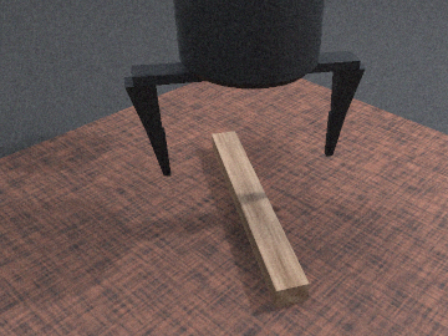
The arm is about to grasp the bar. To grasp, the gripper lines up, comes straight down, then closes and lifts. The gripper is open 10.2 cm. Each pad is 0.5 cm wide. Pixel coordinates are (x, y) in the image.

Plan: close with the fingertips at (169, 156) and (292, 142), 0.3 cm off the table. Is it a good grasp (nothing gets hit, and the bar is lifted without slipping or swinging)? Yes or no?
Yes
